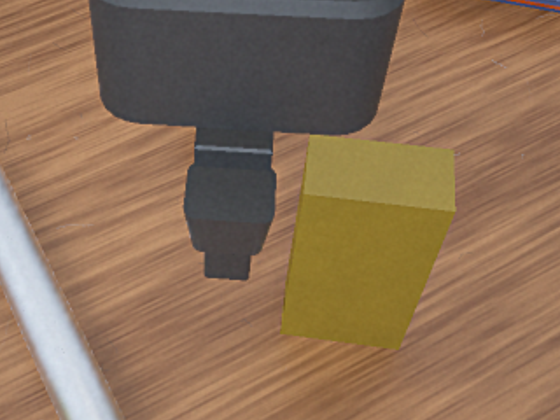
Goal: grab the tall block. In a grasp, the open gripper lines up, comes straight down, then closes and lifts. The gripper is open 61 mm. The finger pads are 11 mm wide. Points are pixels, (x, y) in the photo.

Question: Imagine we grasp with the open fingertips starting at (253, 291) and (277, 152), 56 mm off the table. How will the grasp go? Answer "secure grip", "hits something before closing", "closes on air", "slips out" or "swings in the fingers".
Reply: closes on air
